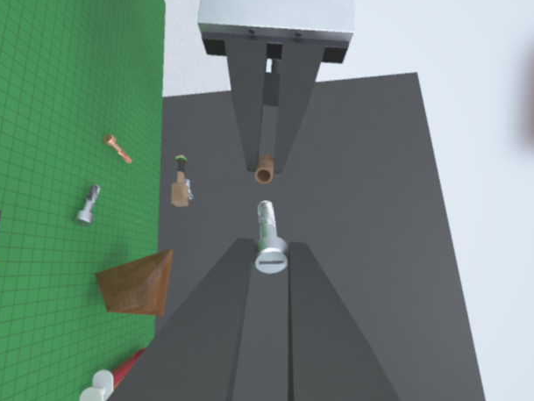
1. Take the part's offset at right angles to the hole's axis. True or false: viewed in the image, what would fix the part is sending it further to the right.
False

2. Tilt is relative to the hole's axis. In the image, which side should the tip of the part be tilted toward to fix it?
Right

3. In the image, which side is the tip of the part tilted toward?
Left

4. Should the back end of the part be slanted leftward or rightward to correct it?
It should be slanted leftward.

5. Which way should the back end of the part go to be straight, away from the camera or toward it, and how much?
Toward the camera, 7 degrees.
